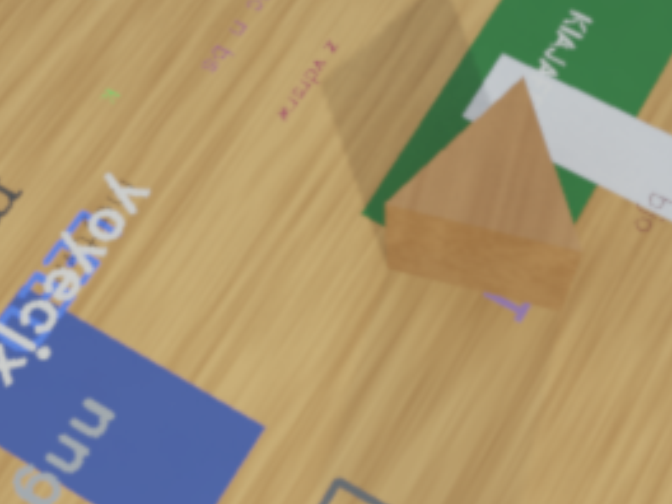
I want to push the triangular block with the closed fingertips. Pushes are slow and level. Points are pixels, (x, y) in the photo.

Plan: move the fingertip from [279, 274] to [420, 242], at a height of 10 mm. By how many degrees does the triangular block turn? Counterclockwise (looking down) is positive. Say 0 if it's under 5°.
0
